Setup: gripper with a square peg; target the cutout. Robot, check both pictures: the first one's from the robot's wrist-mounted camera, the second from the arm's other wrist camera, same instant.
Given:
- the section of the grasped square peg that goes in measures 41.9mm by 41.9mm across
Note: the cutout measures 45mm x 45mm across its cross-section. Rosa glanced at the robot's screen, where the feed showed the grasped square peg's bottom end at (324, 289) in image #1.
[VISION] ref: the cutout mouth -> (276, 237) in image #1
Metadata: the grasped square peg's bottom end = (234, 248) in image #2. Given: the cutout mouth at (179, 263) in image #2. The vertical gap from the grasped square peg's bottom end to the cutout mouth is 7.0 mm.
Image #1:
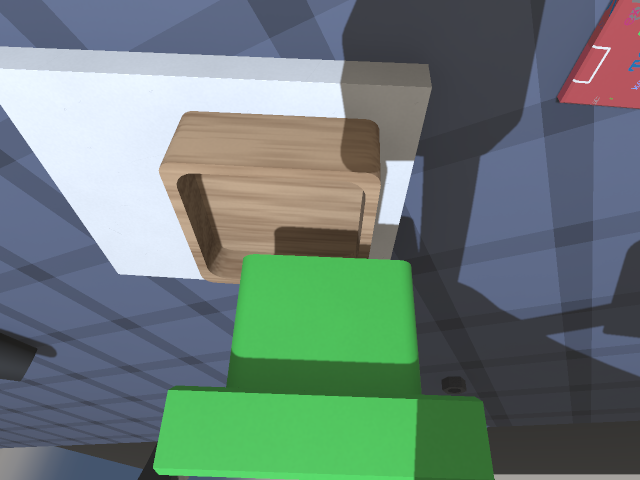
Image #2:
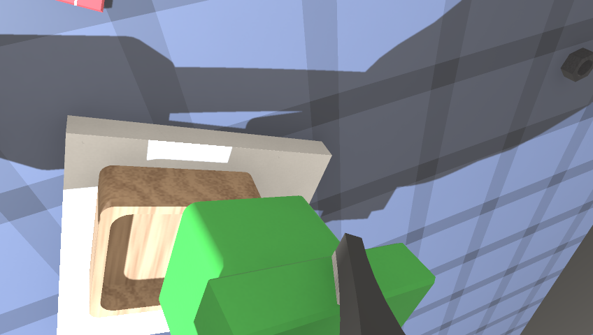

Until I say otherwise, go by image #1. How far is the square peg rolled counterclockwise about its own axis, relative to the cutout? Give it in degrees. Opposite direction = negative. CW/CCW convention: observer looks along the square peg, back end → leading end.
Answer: -2

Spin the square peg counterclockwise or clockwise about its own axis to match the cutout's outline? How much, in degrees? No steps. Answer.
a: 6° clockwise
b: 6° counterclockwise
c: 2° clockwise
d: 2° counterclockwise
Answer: d
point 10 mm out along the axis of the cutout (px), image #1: (271, 268)

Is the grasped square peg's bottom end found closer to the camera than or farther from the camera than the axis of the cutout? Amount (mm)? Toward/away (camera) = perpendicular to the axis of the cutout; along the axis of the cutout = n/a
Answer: farther, 12.6 mm

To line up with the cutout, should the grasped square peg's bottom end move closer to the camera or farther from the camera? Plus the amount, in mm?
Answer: closer, 12.6 mm
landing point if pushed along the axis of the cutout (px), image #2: (228, 233)

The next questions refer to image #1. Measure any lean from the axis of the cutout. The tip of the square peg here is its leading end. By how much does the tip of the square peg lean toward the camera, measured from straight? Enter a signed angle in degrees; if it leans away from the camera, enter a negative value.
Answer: 8°
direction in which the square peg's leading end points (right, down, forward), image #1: [0.03, -0.88, 0.48]
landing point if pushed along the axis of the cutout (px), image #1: (325, 269)
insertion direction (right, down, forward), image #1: [0.07, -0.79, 0.61]
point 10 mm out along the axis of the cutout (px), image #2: (183, 287)

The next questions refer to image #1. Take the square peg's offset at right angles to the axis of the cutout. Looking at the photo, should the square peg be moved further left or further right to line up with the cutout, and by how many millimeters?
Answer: Further left, 14.9 mm

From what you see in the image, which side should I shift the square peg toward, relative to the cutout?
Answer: The left
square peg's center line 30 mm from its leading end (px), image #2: (277, 326)

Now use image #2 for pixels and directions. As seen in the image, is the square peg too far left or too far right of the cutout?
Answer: Too far right

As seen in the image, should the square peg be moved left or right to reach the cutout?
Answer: Left

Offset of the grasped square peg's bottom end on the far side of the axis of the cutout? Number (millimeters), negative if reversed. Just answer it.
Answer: -7.5
